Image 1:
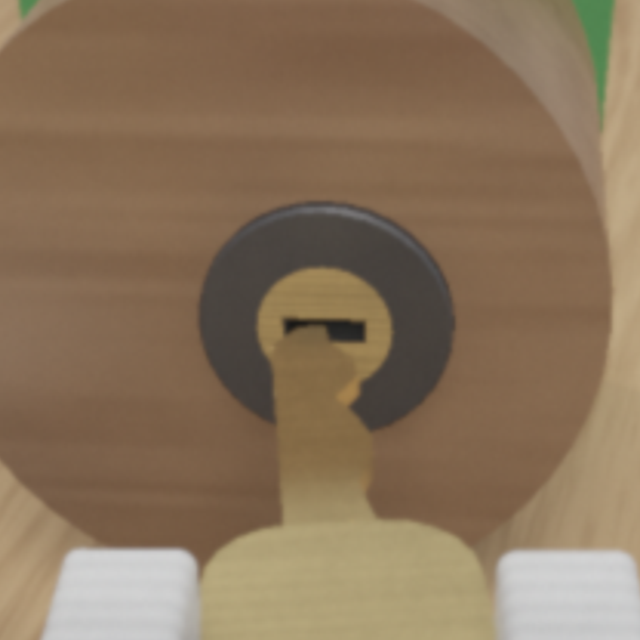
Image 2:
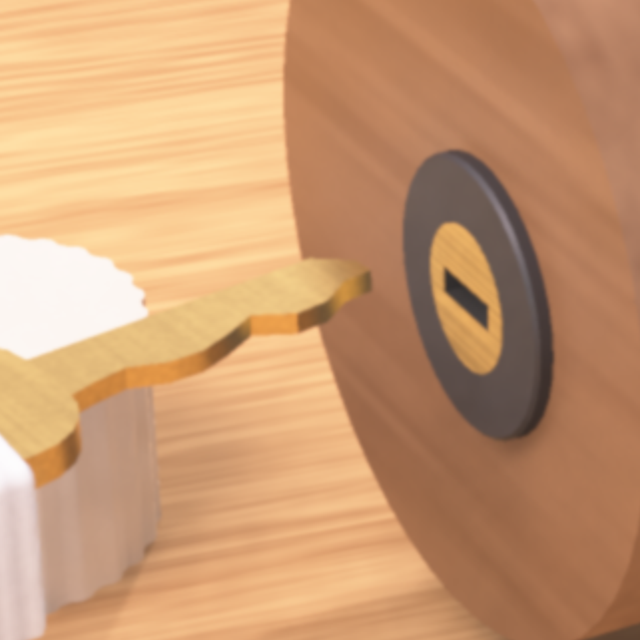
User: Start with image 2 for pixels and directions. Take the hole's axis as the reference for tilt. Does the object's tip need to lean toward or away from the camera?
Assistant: It needs to lean toward the camera.

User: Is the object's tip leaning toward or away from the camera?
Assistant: It's leaning away from the camera.

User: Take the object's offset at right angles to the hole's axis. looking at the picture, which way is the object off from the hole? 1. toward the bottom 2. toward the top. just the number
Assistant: 2

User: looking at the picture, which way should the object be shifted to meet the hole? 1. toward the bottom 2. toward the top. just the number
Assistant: 1

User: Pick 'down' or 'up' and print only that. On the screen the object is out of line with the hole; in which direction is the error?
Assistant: up

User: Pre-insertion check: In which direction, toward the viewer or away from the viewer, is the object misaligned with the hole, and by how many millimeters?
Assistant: Toward the viewer, 2.7 mm

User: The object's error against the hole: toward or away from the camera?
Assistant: Toward

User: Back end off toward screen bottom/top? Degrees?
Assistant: Toward screen bottom, 5.5°

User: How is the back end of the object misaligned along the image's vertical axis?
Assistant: Tilted down

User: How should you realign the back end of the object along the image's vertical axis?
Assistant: Tilt it up
